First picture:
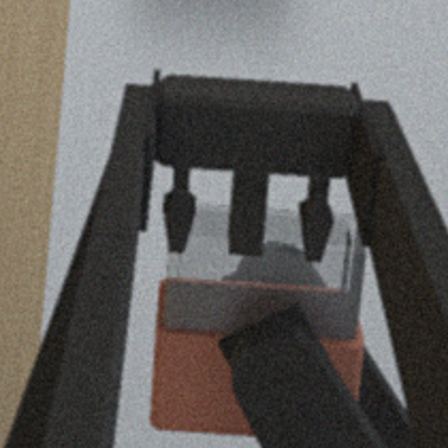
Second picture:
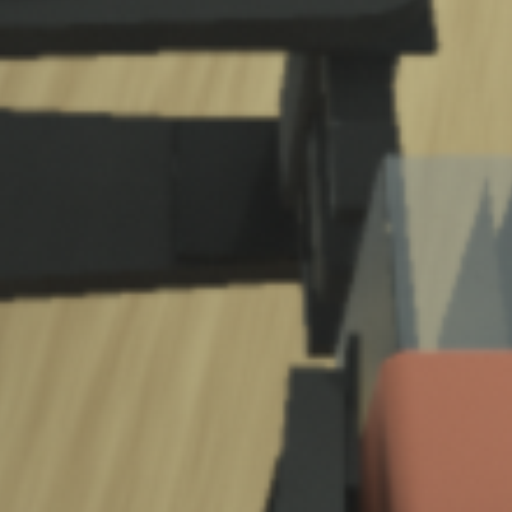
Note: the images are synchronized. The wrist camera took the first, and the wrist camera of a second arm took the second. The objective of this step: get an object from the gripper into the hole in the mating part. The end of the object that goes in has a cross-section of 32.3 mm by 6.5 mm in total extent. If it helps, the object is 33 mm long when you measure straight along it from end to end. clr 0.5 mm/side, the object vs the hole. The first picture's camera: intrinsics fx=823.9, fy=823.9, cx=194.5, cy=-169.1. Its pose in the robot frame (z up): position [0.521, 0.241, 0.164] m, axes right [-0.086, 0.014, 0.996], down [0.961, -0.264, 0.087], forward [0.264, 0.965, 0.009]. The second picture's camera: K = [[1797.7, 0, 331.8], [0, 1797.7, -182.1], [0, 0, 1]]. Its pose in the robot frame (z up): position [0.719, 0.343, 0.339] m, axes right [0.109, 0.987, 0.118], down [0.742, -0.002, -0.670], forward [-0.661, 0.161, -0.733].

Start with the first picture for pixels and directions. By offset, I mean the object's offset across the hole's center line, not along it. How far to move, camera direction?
6.4 mm away from the camera.
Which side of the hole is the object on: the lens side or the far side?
the lens side
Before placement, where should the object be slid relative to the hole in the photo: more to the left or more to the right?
It should be slid more to the right.
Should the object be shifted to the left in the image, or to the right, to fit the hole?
It should be shifted to the right.
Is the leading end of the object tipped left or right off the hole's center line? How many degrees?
0 degrees
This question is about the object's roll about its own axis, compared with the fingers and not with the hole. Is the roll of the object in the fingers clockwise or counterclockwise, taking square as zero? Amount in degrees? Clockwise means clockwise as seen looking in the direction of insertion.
0 degrees
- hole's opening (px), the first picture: (265, 227)
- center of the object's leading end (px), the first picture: (244, 245)
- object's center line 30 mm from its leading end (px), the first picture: (256, 103)
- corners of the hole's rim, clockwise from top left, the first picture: (182, 208), (346, 220), (353, 246), (181, 234)
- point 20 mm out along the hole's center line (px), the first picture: (274, 136)
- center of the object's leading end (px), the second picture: (353, 287)
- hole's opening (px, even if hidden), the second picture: (420, 265)
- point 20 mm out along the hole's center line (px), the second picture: (402, 90)
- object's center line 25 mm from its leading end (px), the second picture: (337, 74)
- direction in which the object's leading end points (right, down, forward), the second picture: [0.06, 0.72, -0.69]
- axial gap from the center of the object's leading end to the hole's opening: 0.1 mm
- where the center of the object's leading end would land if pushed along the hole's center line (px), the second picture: (353, 288)
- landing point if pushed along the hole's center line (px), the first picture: (244, 246)
